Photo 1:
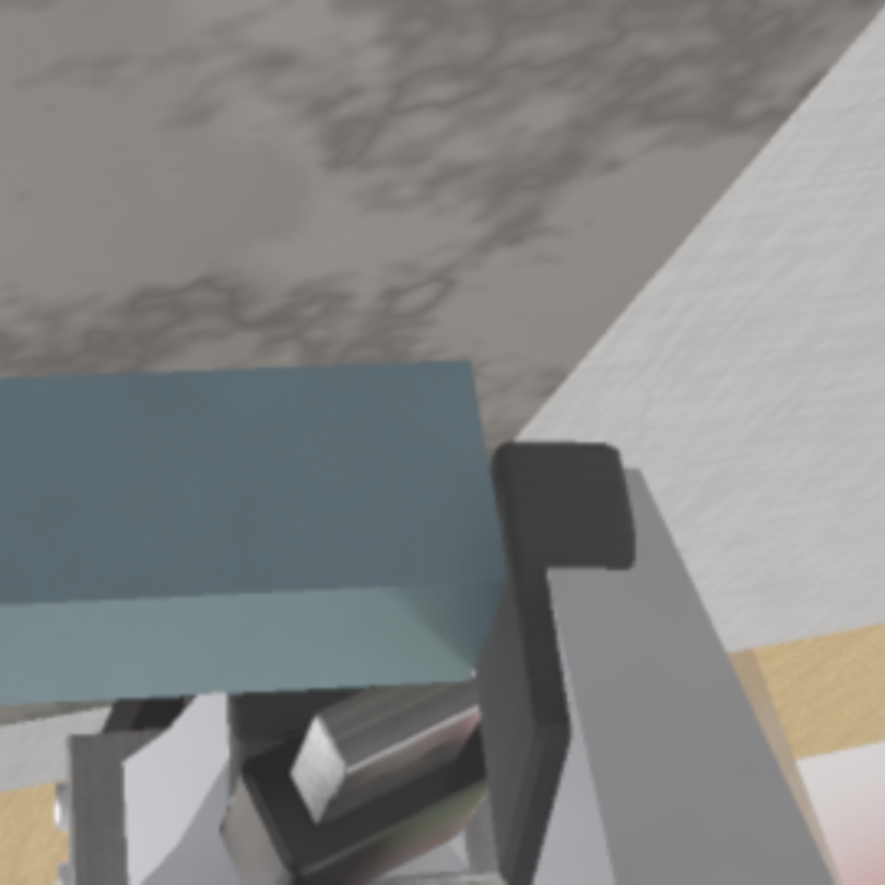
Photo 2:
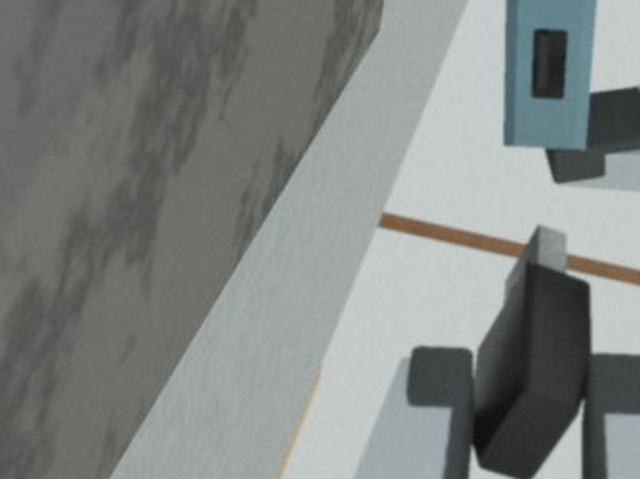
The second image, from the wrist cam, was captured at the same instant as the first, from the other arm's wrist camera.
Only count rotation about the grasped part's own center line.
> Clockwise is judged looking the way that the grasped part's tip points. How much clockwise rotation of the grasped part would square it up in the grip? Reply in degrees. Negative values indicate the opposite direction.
-22
